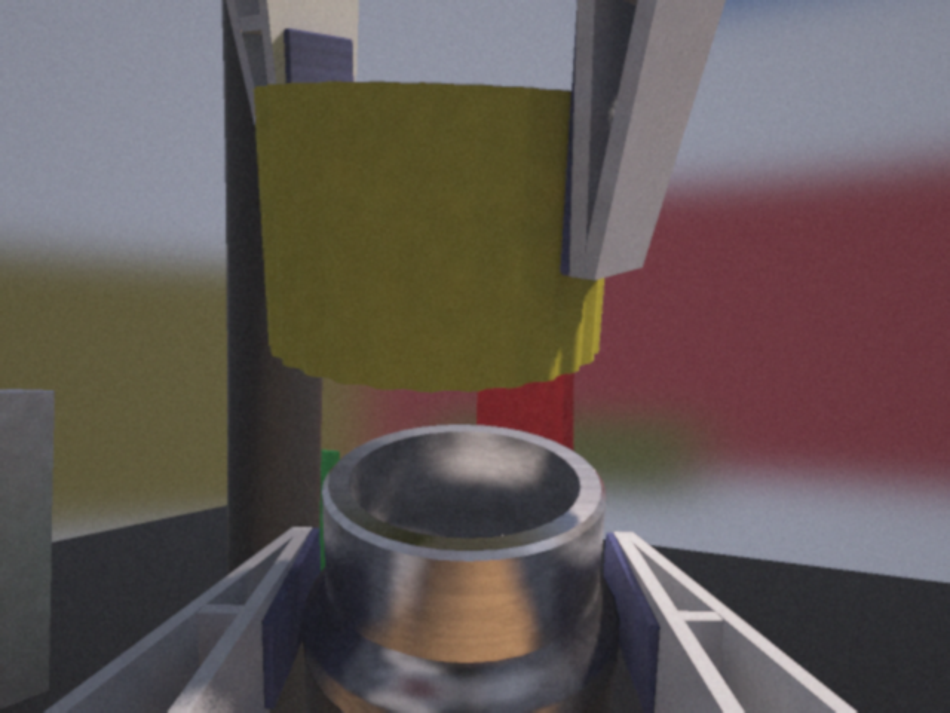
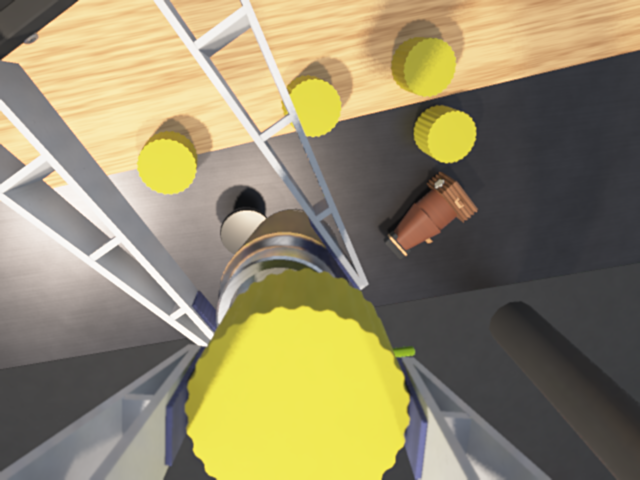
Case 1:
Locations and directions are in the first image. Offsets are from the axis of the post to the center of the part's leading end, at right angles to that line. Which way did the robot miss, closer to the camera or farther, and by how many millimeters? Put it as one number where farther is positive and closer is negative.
+5.4 mm

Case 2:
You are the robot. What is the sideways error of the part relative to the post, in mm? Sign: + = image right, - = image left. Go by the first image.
-4.1 mm

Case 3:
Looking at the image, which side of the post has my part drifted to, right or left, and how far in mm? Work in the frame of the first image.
Left, 4.1 mm

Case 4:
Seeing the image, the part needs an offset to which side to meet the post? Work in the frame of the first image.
The right
